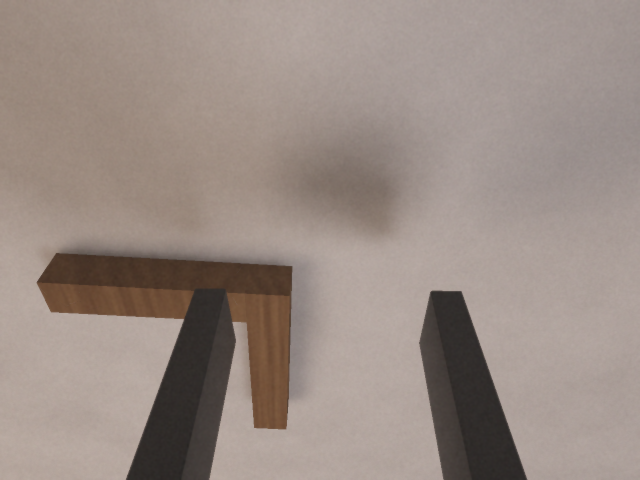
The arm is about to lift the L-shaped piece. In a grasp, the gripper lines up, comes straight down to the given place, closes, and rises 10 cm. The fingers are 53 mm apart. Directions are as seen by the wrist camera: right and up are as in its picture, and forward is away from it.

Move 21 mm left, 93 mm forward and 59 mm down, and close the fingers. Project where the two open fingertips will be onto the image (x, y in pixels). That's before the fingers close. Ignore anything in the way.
(225, 408) and (336, 410)

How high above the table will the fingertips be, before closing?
9 mm

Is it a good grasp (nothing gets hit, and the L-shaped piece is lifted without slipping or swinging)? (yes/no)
yes
